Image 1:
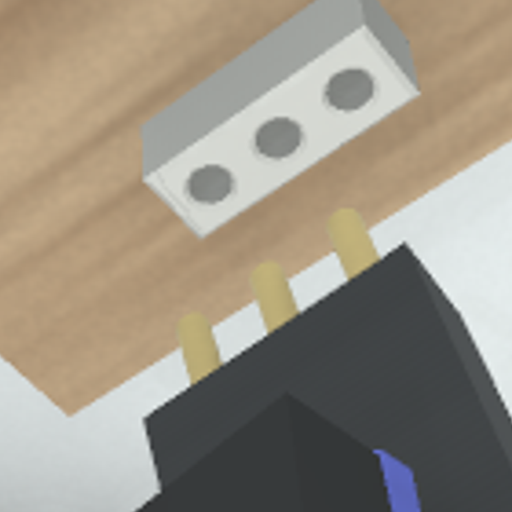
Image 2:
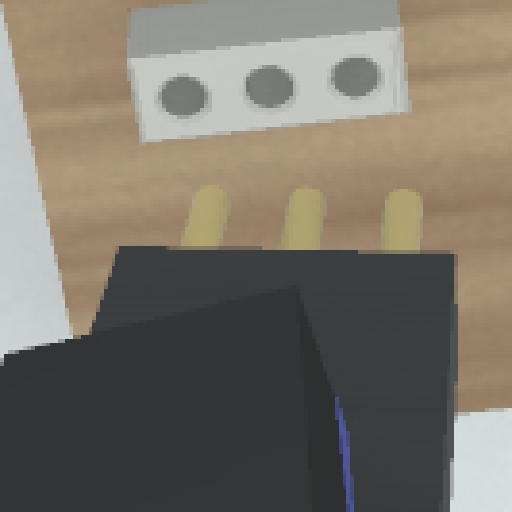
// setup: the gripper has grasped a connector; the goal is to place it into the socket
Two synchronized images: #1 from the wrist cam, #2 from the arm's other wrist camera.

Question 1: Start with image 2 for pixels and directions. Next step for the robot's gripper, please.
Swing the connector's tail end 8° right, pivoting on its tip. Twist it 3° counterclockwise, as seen from its tail end. Move the connector 1.7 mm left. Then slide it straight in.
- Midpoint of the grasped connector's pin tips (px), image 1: (267, 276)
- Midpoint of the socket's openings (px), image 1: (278, 141)
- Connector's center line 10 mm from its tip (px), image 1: (306, 385)
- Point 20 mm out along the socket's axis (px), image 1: (305, 359)
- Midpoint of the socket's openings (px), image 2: (269, 90)
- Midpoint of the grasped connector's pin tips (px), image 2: (307, 203)
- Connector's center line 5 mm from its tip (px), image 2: (297, 258)
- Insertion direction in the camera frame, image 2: [-0.01, -0.46, 0.89]
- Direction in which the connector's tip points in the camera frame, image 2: [0.13, -0.44, 0.89]
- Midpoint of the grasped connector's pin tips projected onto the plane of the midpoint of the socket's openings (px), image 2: (299, 87)
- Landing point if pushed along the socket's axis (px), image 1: (254, 157)
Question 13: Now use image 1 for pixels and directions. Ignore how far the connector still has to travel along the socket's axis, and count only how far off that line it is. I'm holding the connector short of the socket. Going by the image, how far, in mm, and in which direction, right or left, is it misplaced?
1.5 mm, left
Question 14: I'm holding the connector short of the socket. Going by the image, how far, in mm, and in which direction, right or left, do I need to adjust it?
1.5 mm, right
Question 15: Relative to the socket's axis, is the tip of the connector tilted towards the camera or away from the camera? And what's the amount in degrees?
Away, 2°
